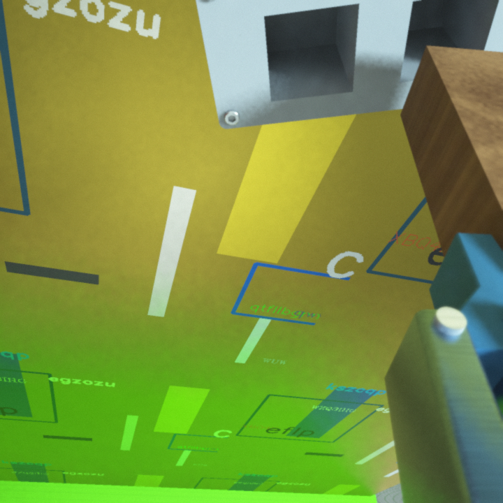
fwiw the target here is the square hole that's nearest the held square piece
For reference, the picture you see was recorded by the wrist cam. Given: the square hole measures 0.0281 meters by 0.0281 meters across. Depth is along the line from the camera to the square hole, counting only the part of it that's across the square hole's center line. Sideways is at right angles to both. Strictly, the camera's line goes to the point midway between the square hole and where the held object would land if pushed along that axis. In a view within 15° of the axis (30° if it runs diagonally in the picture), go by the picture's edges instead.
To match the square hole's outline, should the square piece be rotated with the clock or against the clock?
against
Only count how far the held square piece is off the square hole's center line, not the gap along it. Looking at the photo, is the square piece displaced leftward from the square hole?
Yes
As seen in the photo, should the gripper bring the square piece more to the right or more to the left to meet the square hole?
It should bring it more to the right.
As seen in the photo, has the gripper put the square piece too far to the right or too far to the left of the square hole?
It has put it too far to the left.
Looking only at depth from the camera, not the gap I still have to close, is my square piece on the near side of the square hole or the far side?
It's on the far side.
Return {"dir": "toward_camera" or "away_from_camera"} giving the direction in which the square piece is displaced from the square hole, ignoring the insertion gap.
{"dir": "away_from_camera"}
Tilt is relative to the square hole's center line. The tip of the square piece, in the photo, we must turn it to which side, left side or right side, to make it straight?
left
